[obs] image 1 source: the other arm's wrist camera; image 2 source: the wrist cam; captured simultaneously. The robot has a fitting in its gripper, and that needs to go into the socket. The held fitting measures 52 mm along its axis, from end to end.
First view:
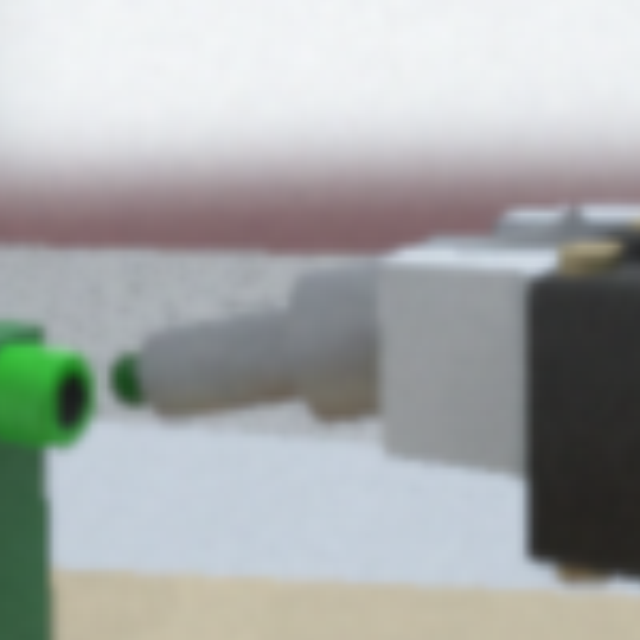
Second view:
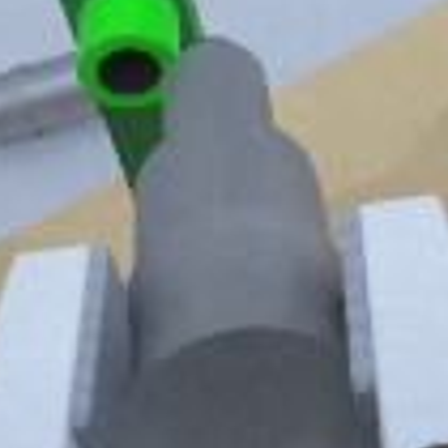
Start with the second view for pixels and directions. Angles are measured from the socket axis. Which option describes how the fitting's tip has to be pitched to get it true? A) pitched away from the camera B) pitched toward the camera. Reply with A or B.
B

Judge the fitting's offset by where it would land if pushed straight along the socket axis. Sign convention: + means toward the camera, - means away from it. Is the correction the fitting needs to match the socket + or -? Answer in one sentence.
The correction is -.

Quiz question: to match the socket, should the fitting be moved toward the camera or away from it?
Away from it

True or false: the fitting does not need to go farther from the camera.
False

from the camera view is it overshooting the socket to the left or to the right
to the right

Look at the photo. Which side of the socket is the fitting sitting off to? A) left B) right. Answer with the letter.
B
